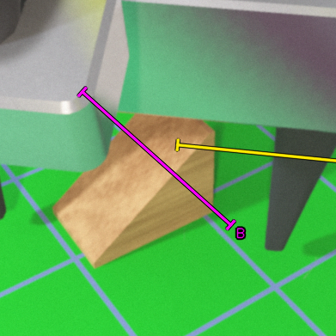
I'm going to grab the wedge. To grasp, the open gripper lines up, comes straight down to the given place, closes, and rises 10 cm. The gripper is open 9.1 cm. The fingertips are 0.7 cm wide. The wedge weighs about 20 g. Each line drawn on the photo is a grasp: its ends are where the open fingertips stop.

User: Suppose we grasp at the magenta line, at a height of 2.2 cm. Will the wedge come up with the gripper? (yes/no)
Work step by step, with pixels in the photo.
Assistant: Open fingertips: (82, 91) and (230, 224)
Way in: clear.
The fingers overlap it by 1.0 cm from their tips.
Width at the pads: 3.1 cm
Once gripped, the pads press on it head-on.
Weight: about 20 g
Center of mass: (148, 178), 0.4 cm horizontally from the middle of where it's gripped
The pads can hold that.
Answer: yes
